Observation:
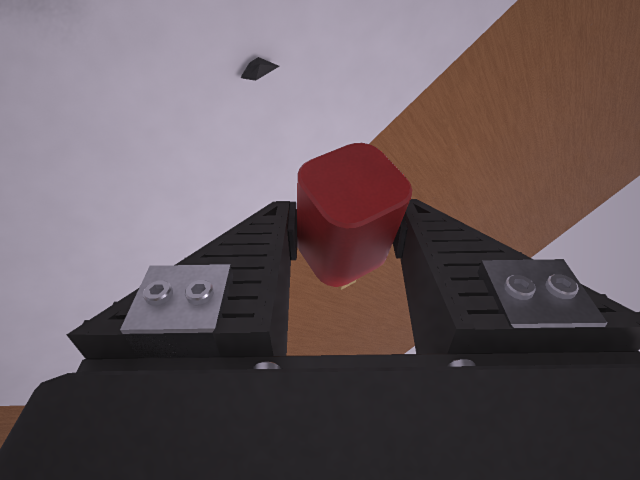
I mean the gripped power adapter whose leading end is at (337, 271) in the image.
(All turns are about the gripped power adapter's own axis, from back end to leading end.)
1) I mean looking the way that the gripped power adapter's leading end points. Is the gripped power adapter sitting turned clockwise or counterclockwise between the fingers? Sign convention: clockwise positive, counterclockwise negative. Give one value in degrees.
-31.0
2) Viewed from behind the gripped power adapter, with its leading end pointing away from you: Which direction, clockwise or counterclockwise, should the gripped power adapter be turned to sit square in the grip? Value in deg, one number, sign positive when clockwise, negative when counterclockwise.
31.0
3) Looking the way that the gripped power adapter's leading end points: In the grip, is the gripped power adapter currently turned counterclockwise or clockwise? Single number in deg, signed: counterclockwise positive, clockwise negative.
31.0
